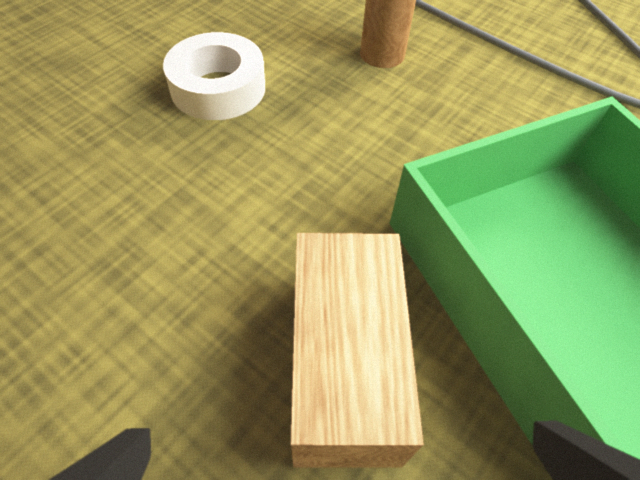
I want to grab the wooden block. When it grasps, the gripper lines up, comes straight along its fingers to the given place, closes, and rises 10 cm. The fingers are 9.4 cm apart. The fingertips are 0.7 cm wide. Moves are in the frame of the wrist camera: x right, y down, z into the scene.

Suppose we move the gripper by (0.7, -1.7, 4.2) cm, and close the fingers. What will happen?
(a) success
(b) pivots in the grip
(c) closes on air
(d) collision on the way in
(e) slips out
c

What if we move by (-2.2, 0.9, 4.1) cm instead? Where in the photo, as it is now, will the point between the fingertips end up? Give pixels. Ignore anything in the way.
(270, 415)

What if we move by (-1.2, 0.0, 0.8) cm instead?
(296, 425)

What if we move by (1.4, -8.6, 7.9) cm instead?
(369, 149)

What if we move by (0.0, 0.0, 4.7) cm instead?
(337, 382)

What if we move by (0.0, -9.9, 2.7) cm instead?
(340, 72)

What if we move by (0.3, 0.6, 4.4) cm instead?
(347, 402)
